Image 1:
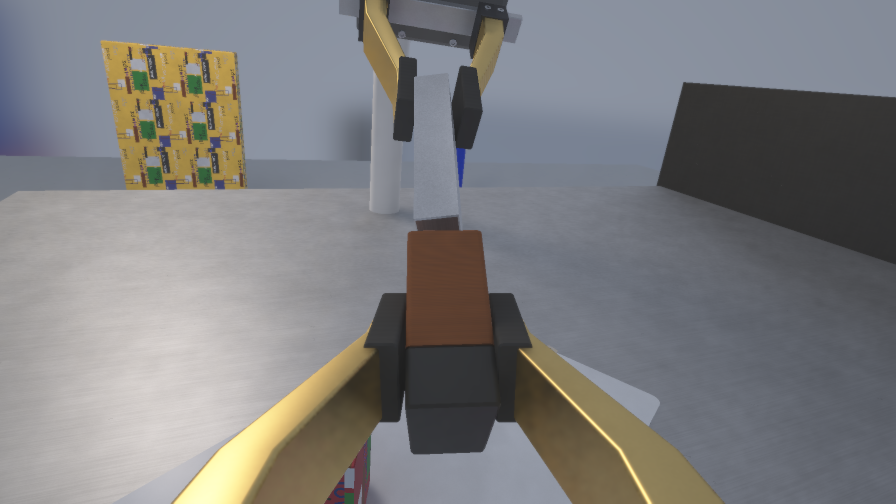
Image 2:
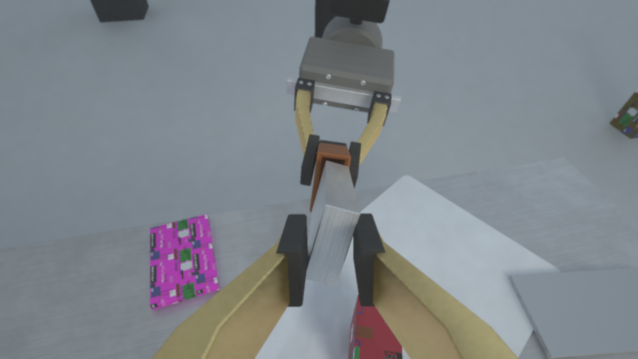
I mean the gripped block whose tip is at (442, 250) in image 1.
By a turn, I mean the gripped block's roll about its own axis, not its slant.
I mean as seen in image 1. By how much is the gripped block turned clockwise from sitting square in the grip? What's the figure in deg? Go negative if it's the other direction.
-16.6
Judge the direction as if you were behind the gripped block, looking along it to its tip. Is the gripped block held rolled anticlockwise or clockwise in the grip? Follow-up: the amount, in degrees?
Clockwise, 16.6°
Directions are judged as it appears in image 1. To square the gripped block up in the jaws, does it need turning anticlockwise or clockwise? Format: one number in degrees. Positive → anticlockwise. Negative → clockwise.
-16.6
